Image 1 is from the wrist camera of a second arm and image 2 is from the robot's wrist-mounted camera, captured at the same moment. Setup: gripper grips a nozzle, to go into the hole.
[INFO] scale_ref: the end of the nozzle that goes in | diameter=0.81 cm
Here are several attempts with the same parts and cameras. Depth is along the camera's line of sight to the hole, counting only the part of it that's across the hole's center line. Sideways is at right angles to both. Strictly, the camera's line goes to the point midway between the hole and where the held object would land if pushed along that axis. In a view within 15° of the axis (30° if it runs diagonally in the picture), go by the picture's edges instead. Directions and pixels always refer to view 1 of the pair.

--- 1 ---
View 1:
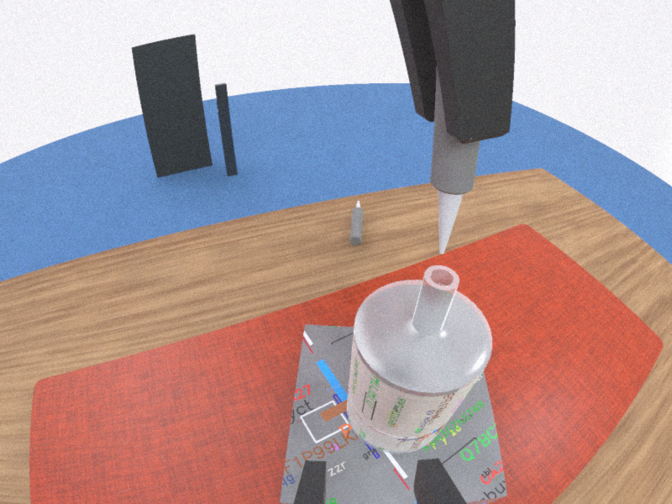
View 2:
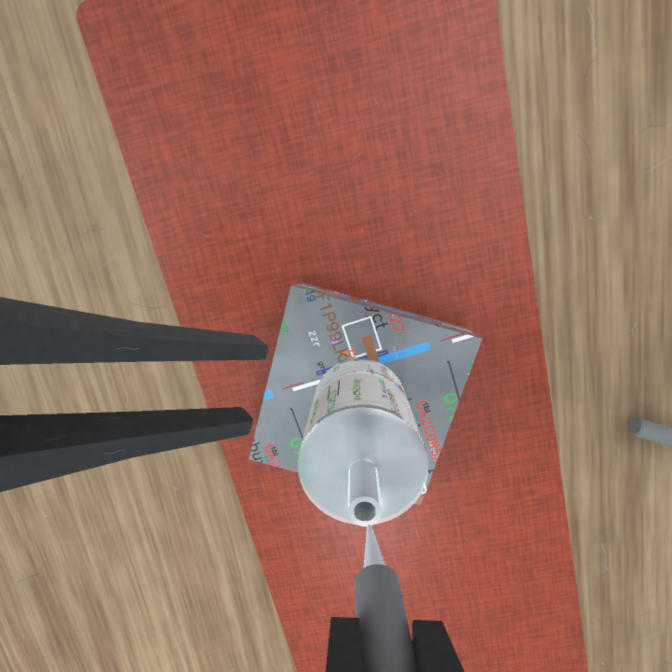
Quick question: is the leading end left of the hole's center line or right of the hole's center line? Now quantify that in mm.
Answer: 2.5 mm left
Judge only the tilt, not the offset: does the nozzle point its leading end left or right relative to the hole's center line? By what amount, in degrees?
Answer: 4 deg right
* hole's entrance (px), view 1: [442, 277]
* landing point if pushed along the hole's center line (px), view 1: [435, 276]
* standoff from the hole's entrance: 10.7 mm

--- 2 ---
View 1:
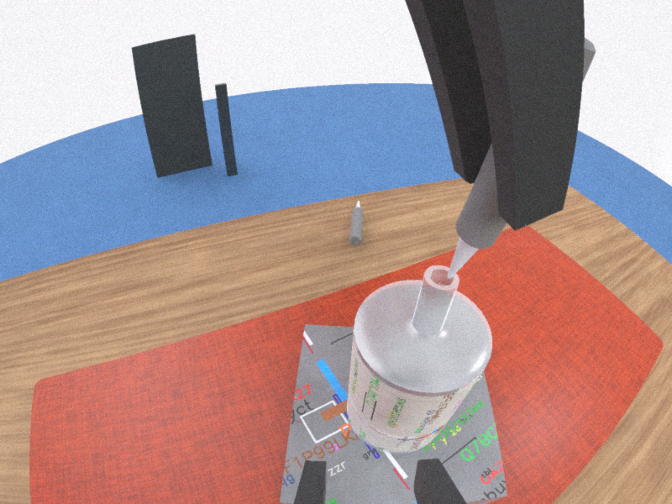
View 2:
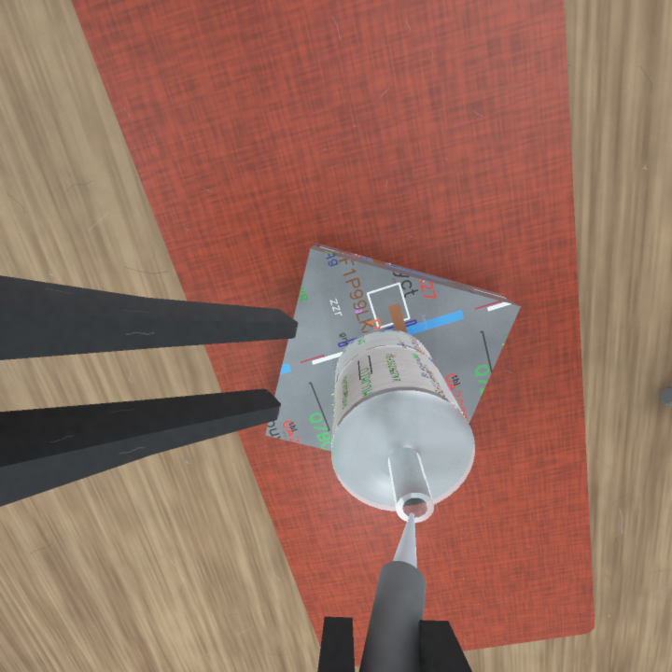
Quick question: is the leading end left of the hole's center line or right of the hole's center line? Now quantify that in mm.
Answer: 2.4 mm right
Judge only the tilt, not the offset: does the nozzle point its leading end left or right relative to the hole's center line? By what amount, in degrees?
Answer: 8 deg left
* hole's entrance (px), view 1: [442, 277]
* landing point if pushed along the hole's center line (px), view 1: [448, 278]
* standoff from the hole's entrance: 0.8 mm

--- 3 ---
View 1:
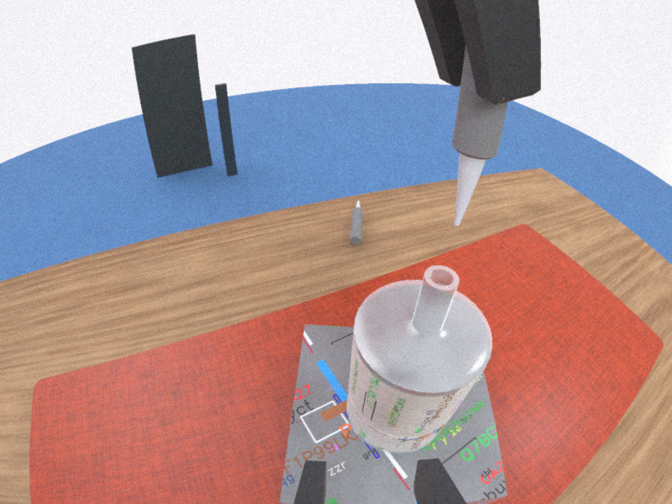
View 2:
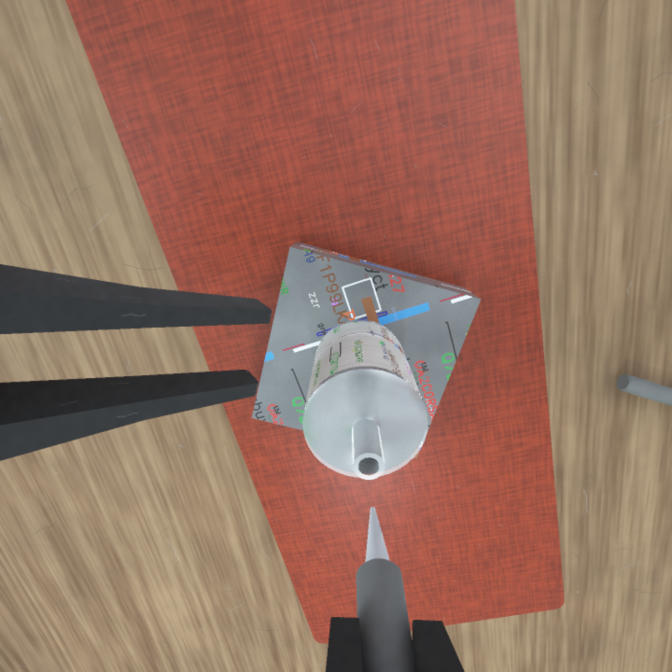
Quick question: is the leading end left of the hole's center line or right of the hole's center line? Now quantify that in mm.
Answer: 0.0 mm
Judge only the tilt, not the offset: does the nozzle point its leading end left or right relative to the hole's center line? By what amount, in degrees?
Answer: 0 deg
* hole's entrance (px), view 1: [442, 277]
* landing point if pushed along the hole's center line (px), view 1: [442, 277]
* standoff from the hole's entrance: 22.4 mm

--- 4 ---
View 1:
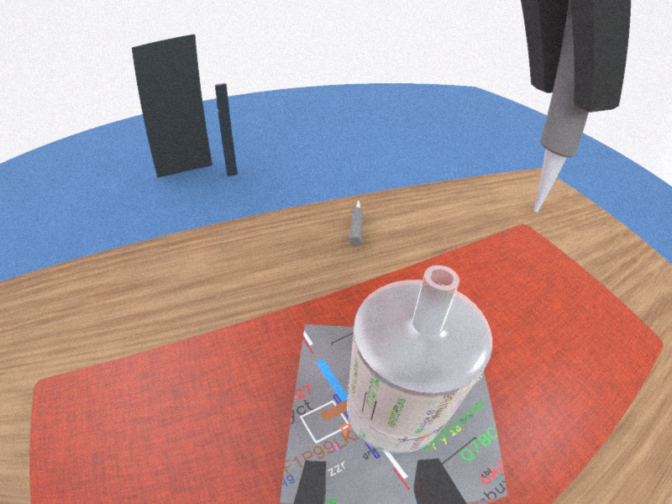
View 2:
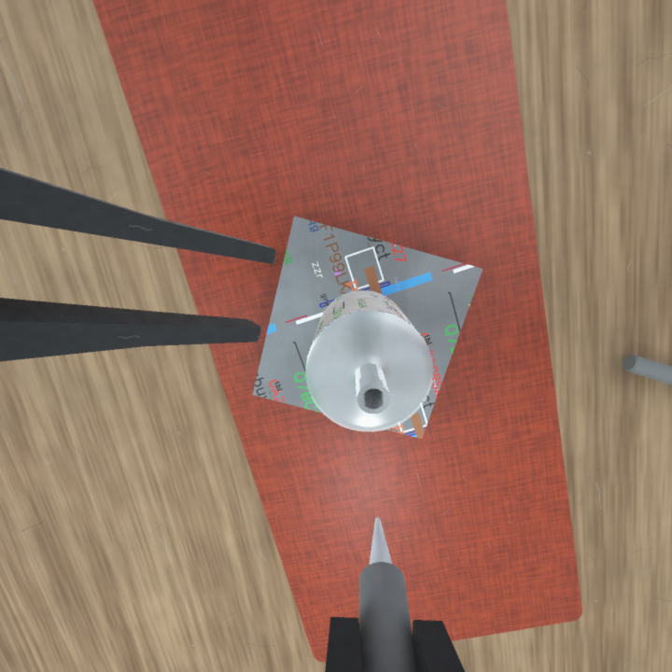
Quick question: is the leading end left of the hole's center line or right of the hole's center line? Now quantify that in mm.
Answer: 24.2 mm right
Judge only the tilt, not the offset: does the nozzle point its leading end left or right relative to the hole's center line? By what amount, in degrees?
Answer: 1 deg left
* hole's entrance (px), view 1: [442, 277]
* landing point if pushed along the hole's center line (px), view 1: [515, 263]
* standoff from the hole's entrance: 24.4 mm

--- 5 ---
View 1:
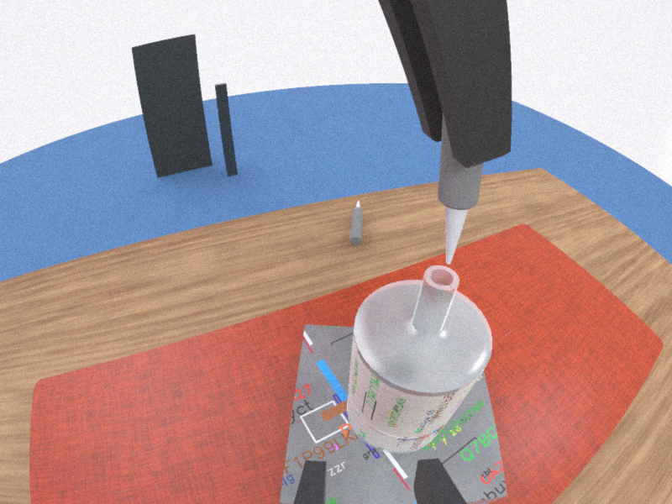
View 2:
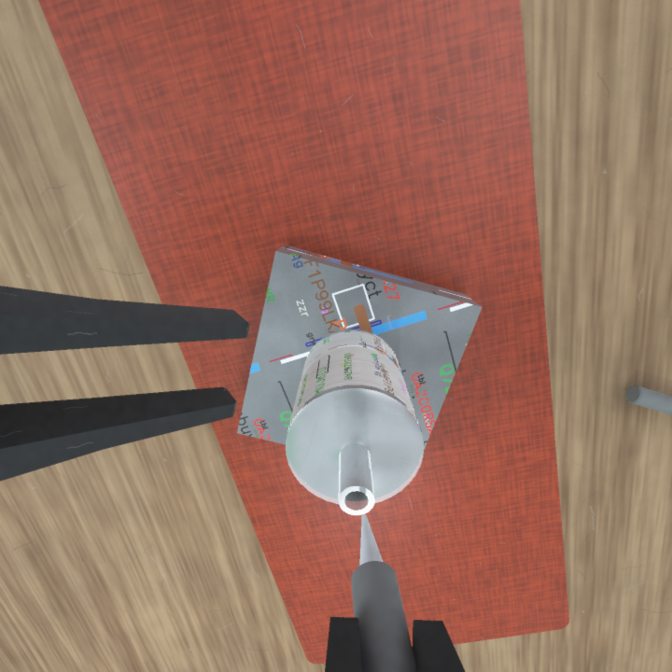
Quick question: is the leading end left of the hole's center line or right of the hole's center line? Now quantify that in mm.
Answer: 0.7 mm right
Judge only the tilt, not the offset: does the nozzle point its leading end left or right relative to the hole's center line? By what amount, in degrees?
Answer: 5 deg right
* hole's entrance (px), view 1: [442, 277]
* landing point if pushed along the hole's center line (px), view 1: [445, 271]
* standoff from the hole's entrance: 4.1 mm
